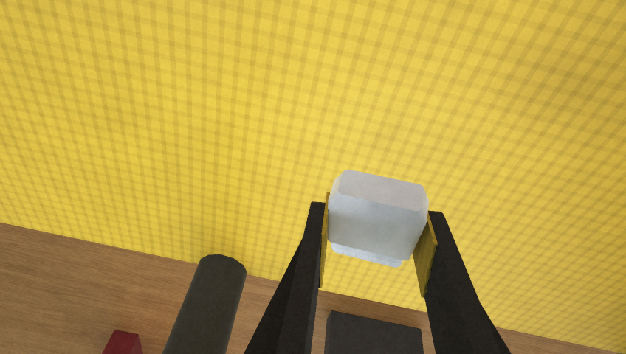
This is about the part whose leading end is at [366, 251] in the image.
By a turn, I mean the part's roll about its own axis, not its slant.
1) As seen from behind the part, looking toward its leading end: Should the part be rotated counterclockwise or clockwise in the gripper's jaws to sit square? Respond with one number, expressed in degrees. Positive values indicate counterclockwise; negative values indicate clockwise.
10
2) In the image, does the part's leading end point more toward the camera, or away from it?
away
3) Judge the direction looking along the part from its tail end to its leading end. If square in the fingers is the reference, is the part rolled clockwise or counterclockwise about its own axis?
clockwise
